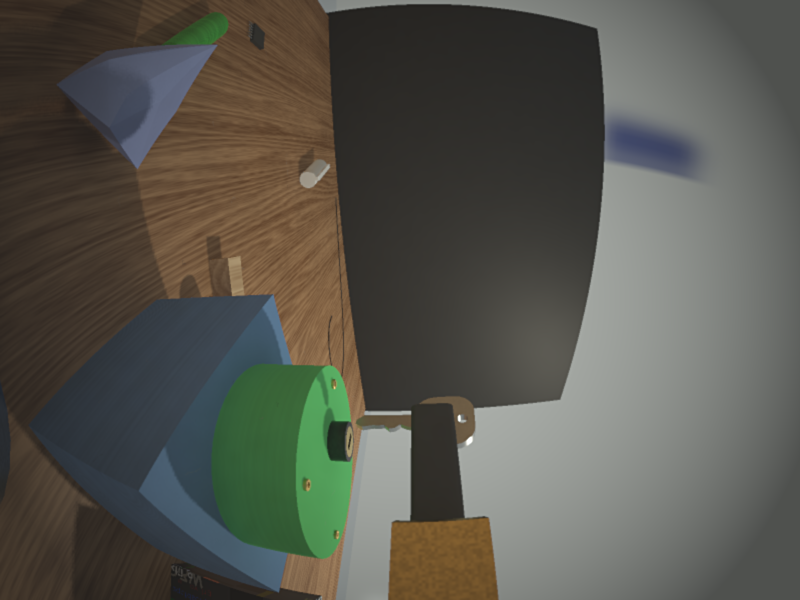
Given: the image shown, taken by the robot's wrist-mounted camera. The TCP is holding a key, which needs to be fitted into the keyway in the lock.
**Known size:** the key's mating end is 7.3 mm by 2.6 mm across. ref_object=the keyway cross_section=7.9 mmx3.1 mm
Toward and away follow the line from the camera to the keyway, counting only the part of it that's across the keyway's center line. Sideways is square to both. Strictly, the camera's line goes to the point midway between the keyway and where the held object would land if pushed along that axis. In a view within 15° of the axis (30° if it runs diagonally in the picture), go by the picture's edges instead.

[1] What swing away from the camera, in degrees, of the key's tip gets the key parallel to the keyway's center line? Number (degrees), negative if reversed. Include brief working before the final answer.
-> If it were straight, the key would be seen about 79° from end-on
It's seen about 71° from end-on
Its back end leans 79 - 71 = 8° toward the camera, so its tip points away from the camera
Answer: -8
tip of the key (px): (356, 423)
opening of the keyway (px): (349, 441)
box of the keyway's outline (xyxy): [347, 432, 351, 451]
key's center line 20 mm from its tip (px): (404, 423)
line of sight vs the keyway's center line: 78°
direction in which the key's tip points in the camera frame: [-0.98, 0.09, 0.17]
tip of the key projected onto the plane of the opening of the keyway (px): (349, 423)
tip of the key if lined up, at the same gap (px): (357, 441)
